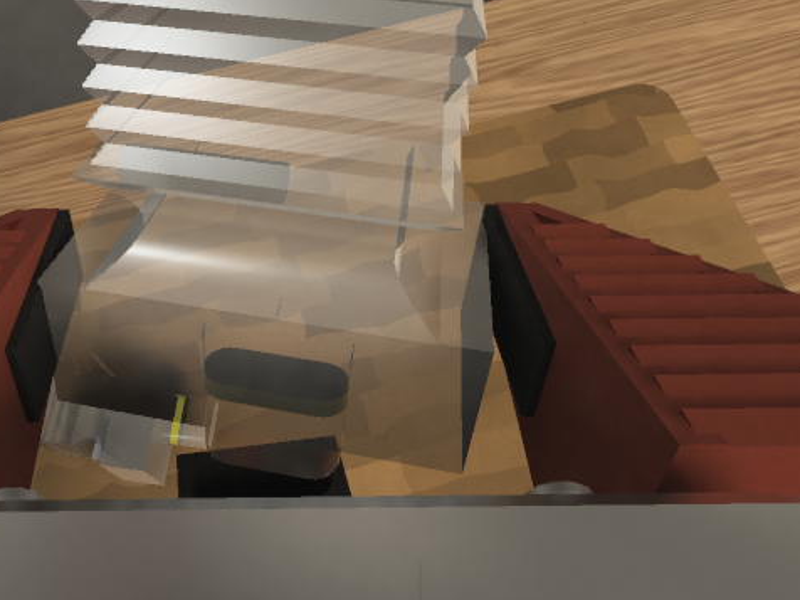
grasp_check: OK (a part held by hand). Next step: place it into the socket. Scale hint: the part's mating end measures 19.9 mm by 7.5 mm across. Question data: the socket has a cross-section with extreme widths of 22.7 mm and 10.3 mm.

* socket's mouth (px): (261, 479)
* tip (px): (271, 452)
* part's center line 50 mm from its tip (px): (288, 140)
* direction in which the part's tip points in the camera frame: [-0.03, 0.84, 0.55]
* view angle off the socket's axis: 38.9°

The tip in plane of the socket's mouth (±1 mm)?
no
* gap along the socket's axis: 9.7 mm
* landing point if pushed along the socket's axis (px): (272, 494)
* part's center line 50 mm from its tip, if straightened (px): (263, 142)
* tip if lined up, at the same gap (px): (260, 436)

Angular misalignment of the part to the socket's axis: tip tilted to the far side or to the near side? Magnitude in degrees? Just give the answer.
near side, 0.5°

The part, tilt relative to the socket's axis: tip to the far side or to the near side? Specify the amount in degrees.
near side, 0.5°

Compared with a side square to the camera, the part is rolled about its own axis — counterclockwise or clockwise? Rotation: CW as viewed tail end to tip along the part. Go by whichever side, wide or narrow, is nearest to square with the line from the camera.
clockwise

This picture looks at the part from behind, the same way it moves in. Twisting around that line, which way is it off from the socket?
Clockwise.

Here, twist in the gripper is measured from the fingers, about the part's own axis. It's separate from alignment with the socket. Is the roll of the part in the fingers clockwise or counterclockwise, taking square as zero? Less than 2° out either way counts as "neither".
clockwise

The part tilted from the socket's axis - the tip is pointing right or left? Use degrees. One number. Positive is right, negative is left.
-3.1

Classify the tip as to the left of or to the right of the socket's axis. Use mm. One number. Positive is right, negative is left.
1.6

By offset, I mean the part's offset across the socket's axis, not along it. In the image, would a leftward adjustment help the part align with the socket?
Yes

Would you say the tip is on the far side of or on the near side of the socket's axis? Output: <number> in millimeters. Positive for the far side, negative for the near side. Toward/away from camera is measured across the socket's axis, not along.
-3.1

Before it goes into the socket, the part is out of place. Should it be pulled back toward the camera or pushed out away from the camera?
Pushed out
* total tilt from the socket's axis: 3.1°
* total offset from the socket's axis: 3.5 mm
